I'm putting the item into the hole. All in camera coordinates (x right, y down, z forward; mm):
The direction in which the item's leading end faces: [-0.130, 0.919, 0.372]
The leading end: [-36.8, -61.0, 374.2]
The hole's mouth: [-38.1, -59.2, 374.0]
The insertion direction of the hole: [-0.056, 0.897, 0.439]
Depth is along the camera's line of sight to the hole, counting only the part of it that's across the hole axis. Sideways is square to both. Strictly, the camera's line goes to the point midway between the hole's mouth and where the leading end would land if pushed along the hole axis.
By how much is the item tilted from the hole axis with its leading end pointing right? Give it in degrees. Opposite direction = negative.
-5
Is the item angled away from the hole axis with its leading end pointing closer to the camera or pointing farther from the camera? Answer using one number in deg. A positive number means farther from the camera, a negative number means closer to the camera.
-4
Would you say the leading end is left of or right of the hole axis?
Right
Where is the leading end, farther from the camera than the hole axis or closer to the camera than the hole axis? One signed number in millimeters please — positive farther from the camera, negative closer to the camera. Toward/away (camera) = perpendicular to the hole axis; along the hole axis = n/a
0.9
